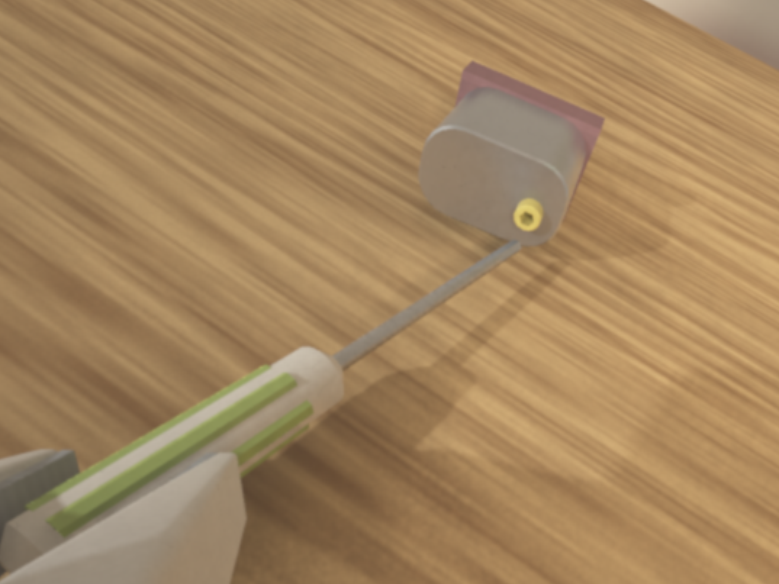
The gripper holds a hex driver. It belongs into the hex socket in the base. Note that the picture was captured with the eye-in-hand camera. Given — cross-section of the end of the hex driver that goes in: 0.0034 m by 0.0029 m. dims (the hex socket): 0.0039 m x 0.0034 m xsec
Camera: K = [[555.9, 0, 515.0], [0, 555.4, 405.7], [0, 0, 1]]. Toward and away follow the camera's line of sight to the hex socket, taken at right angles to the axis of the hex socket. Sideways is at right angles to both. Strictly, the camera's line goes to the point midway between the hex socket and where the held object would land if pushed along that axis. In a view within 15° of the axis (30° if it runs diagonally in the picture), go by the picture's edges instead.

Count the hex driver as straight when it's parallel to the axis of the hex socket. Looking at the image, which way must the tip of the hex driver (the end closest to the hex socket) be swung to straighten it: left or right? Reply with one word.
left
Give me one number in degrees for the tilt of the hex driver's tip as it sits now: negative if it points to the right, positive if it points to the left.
-19°
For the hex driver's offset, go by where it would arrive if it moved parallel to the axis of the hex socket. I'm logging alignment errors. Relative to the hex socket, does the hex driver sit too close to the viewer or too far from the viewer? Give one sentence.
It sits too far from the viewer.
